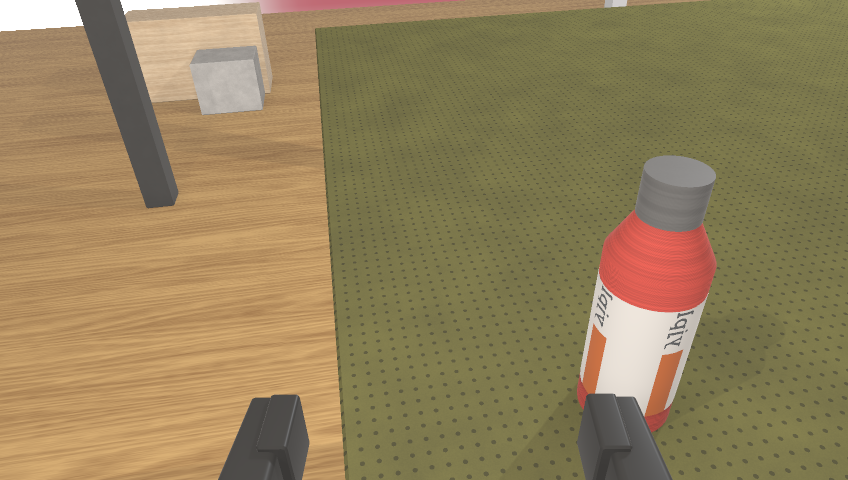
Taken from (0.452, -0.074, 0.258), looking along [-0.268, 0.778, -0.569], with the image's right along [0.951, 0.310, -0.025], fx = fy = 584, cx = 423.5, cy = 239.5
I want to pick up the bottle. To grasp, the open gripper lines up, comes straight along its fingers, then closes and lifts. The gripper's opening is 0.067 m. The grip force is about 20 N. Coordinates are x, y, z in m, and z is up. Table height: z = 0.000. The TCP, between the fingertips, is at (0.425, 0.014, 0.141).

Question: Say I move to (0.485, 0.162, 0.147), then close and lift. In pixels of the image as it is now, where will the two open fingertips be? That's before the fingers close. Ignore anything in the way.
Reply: (603, 160) and (770, 158)

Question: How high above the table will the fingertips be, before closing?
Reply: 0.147 m

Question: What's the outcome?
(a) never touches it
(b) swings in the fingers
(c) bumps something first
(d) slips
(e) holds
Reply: e

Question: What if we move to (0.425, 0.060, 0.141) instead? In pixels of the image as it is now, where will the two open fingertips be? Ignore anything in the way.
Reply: (375, 302) and (596, 300)

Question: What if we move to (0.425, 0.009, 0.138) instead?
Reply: (296, 444) and (577, 444)
